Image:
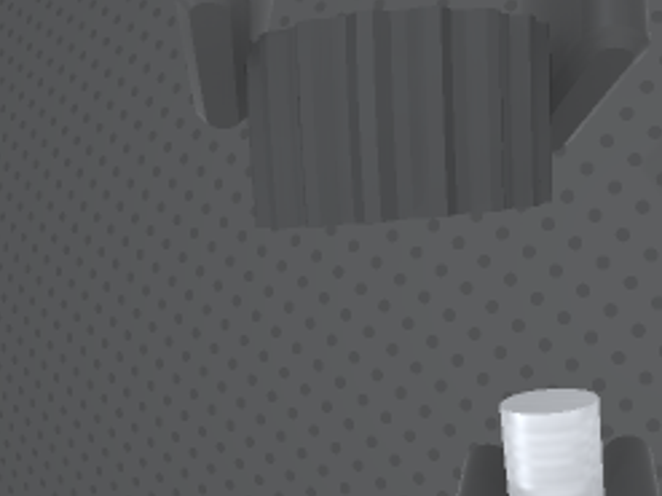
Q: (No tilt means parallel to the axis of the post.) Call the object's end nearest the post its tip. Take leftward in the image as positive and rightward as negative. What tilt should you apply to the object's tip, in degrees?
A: -2°
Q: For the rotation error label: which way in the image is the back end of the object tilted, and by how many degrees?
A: Right, 2°
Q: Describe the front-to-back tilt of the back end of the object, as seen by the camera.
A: Leaning toward the camera
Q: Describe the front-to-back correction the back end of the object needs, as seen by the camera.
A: Leaning away from the camera
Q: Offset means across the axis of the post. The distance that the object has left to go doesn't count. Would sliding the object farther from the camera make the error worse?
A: No
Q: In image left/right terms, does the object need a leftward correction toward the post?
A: No
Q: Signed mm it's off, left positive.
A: 9.9 mm
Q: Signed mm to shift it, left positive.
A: -9.9 mm
